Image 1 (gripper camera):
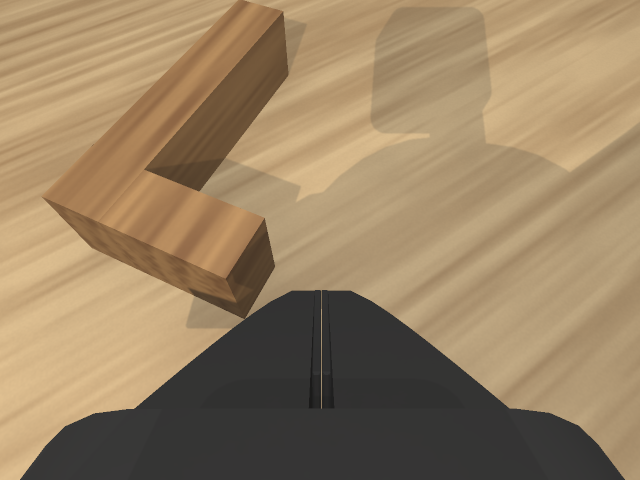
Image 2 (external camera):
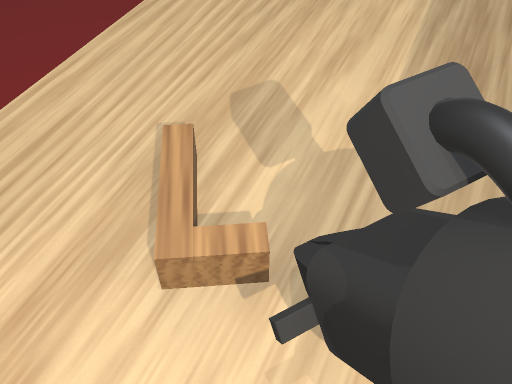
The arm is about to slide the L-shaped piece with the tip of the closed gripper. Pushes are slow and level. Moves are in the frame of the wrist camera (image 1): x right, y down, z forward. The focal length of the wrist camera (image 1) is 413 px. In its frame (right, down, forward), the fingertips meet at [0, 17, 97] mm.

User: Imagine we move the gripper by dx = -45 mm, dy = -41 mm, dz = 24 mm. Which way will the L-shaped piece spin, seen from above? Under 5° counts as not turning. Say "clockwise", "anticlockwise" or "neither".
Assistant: clockwise

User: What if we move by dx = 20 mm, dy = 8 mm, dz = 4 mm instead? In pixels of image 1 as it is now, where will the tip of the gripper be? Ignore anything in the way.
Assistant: [402, 342]

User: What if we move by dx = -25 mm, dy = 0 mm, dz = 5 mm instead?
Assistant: [219, 309]

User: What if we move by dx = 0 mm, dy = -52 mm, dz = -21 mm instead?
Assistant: [321, 47]
